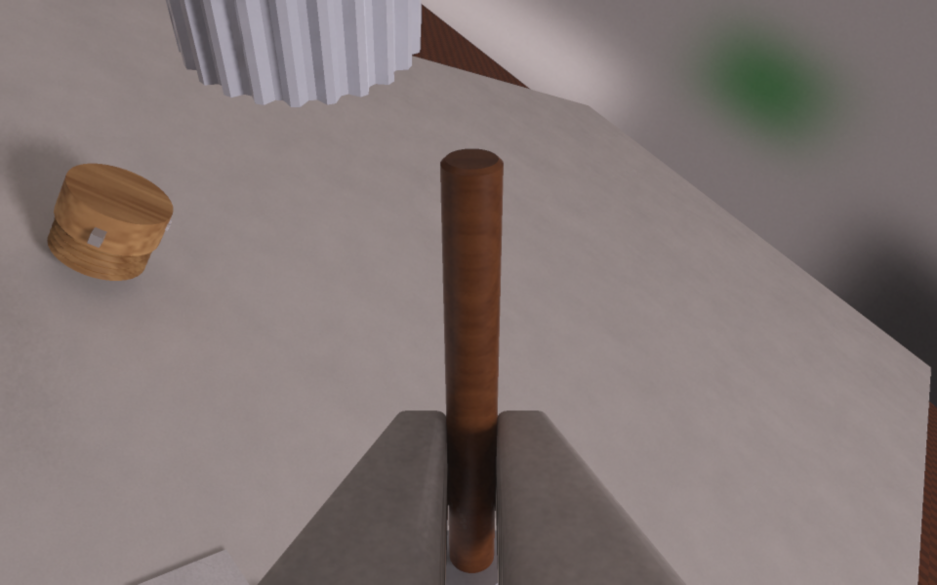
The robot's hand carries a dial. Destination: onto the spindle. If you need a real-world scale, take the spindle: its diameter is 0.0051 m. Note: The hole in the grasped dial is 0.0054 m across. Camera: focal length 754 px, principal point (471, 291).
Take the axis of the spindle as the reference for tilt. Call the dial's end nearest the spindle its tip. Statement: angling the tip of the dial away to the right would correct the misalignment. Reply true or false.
true

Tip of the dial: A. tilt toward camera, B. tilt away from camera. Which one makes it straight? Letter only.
A

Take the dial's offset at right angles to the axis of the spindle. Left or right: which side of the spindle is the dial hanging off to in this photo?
left

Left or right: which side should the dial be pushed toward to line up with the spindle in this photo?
right
